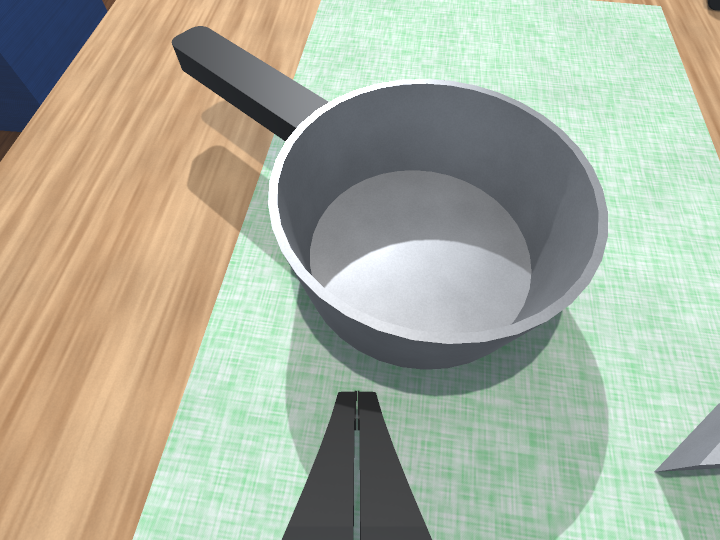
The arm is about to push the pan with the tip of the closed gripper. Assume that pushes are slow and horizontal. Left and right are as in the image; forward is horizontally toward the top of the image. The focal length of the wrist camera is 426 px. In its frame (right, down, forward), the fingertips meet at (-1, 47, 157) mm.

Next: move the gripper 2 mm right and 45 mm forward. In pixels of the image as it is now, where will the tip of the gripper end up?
(362, 288)

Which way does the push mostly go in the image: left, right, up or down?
up

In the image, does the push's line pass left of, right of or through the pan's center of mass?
Left of it

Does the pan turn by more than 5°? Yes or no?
Yes

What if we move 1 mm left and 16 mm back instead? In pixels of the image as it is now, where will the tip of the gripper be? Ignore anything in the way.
(352, 442)

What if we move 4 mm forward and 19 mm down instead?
(357, 398)
